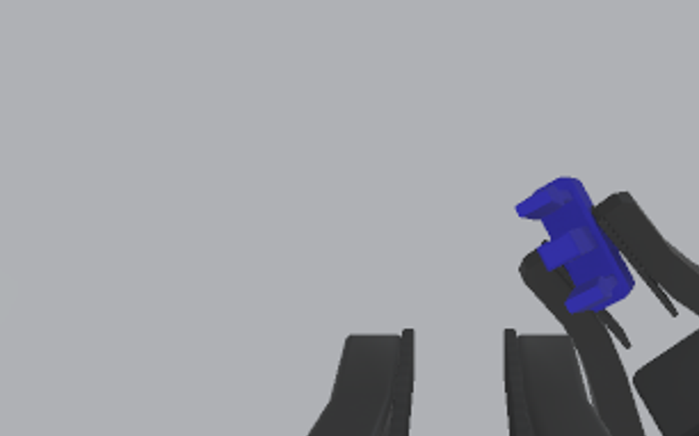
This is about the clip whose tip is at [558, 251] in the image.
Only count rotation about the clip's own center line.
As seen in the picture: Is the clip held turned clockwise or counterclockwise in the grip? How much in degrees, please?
8° clockwise
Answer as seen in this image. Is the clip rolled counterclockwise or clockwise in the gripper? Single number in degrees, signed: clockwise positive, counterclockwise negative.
8
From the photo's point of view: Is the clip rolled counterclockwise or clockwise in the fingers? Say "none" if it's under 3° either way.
Clockwise
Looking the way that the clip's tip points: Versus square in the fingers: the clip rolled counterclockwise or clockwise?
Counterclockwise
